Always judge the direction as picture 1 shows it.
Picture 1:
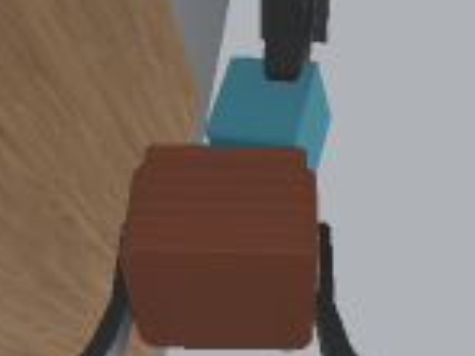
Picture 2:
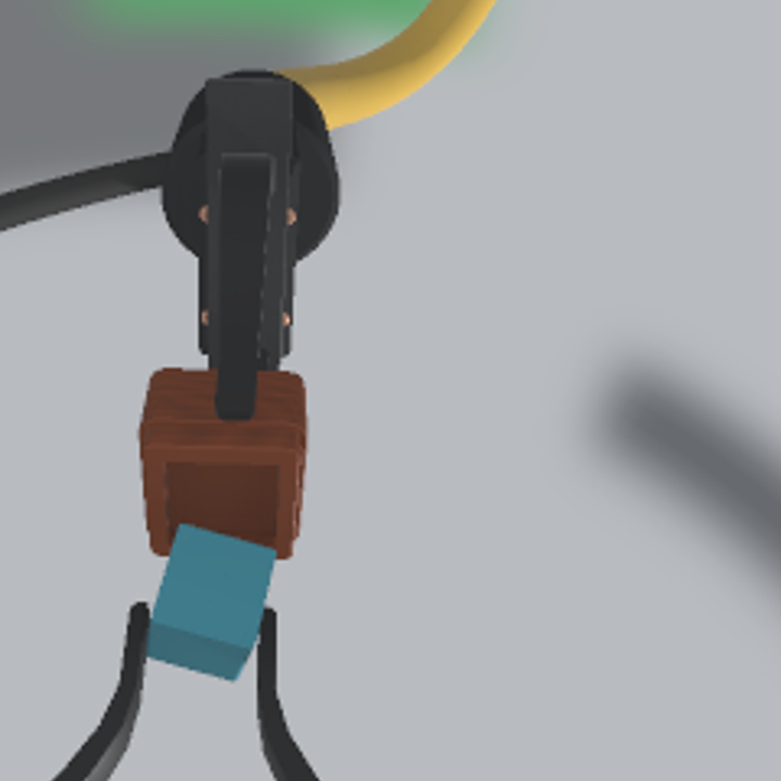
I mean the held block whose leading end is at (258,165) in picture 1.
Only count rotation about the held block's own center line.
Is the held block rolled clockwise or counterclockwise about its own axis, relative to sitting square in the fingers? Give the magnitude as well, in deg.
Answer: Counterclockwise, 10 deg

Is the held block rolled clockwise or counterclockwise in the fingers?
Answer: Counterclockwise

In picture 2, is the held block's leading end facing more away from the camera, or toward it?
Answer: Away
